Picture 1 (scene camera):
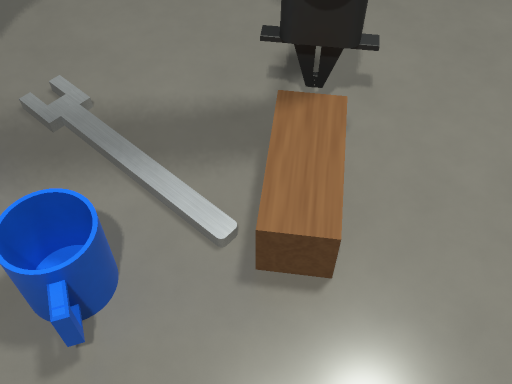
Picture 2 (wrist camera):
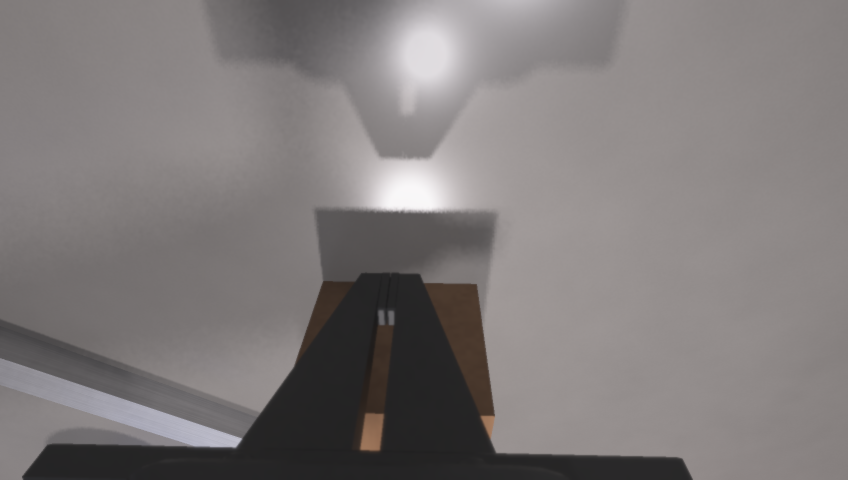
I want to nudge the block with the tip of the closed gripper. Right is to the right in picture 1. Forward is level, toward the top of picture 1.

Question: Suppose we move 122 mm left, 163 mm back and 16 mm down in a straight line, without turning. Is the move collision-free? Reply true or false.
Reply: false
